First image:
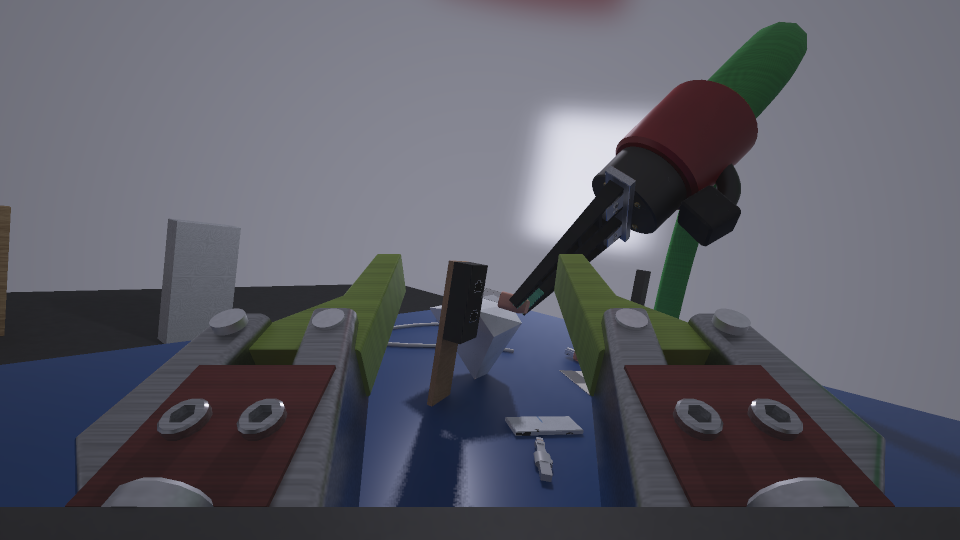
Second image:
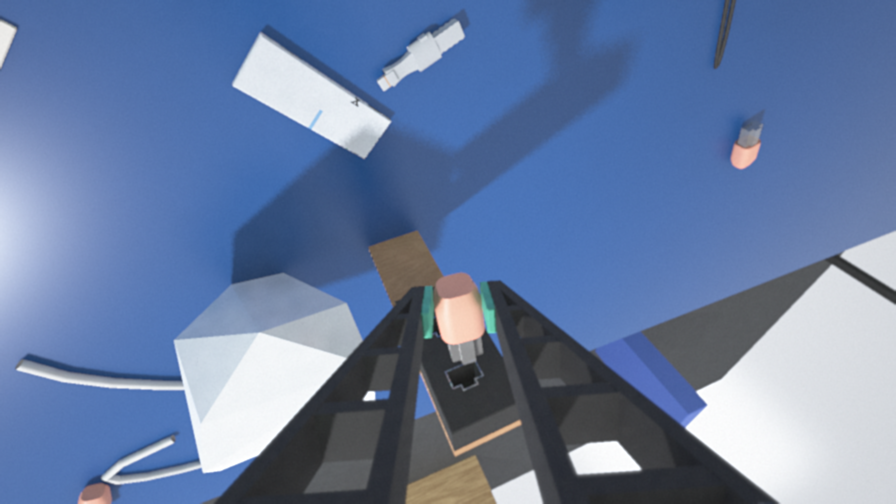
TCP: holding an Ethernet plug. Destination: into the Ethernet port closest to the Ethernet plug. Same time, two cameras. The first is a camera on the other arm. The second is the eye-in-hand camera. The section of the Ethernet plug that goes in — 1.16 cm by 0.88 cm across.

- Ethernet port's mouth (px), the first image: (478, 287)
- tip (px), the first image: (484, 294)
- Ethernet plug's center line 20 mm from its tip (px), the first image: (507, 301)
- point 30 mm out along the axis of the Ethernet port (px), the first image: (512, 294)
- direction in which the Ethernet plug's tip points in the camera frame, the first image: [-0.90, -0.24, 0.37]
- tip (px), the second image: (465, 351)
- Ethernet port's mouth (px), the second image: (464, 373)
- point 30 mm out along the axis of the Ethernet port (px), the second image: (460, 329)
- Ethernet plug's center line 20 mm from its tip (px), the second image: (460, 318)
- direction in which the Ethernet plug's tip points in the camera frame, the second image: [0.13, 0.73, 0.67]
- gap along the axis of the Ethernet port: 7.9 mm
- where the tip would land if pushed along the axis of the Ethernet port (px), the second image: (466, 361)
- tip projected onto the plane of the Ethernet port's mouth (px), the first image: (476, 292)

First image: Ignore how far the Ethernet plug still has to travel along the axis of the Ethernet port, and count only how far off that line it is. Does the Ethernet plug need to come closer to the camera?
No.

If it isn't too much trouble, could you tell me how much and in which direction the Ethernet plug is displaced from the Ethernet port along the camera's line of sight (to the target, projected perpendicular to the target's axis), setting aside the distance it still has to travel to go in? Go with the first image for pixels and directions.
2.3 mm toward the camera

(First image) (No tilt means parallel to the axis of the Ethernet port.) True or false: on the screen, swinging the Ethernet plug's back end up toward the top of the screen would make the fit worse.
False

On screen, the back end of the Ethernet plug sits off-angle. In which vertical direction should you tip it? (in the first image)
Up

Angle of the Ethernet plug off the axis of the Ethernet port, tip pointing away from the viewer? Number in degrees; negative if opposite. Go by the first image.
-2.6

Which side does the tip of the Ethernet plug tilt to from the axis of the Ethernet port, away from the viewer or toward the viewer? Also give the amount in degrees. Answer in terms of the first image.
2.6° toward

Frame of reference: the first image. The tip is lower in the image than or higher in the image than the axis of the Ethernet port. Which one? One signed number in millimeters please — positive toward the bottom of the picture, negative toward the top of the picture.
4.6

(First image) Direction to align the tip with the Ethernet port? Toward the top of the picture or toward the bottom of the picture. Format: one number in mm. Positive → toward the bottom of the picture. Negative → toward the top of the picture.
-4.6

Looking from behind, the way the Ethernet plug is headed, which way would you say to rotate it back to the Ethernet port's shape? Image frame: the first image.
Counterclockwise.

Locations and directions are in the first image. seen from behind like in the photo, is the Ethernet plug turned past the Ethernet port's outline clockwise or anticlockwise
clockwise

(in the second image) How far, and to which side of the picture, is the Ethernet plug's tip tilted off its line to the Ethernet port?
3.3° to the right
